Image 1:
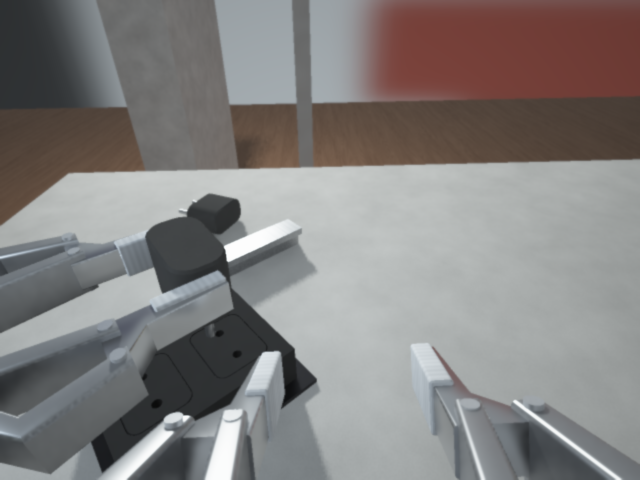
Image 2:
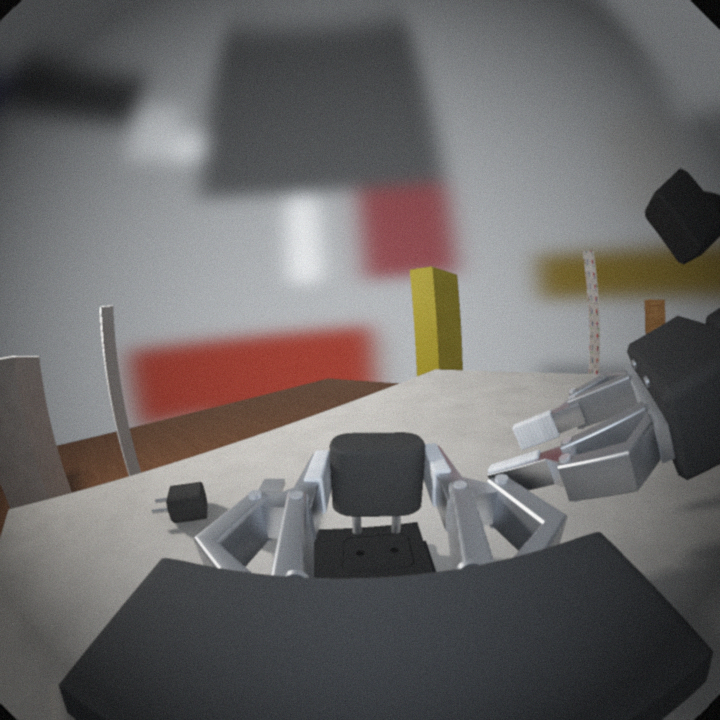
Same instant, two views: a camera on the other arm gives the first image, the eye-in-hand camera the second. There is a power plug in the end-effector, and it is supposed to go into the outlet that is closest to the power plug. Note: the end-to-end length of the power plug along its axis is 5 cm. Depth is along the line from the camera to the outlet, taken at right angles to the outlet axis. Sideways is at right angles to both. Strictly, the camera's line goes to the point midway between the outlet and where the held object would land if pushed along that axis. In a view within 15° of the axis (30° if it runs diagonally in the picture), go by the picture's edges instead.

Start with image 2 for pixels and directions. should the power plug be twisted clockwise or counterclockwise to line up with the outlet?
counterclockwise
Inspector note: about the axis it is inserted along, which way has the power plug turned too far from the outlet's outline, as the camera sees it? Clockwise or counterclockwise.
clockwise
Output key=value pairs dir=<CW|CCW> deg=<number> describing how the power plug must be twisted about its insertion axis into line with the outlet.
dir=CCW deg=2.8
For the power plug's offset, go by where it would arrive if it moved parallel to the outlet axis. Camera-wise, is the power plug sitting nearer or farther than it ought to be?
nearer
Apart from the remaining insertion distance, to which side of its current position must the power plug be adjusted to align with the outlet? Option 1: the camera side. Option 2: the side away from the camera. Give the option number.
2
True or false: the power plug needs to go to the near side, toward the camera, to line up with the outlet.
False
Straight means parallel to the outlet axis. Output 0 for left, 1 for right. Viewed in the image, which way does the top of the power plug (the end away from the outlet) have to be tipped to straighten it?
0
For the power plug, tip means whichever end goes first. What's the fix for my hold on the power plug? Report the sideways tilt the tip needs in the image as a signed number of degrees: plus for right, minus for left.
3.4°
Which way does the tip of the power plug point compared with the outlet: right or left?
Left
